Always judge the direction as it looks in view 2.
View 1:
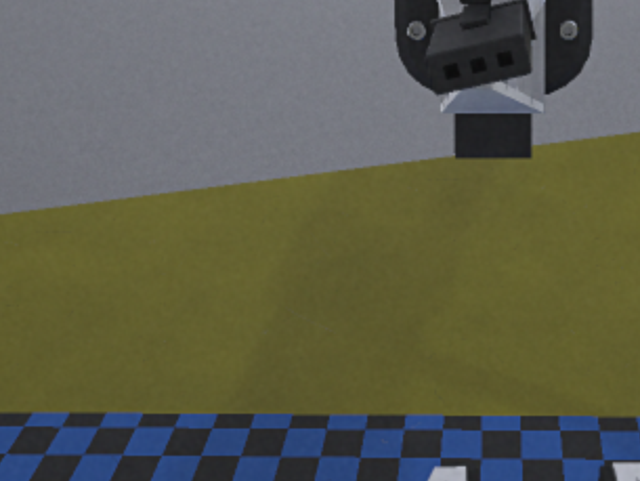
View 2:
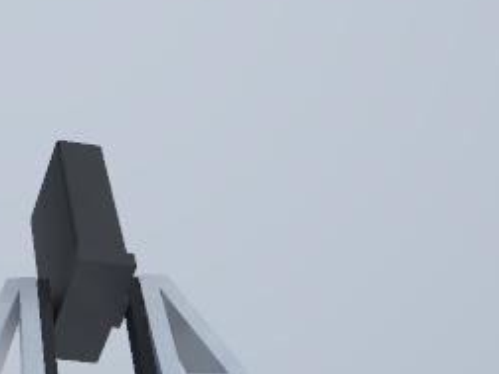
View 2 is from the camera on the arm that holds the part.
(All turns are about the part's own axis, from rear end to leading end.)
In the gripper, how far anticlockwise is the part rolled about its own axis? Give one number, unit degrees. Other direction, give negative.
-13
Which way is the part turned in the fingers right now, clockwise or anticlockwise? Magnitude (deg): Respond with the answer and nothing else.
clockwise, 13°
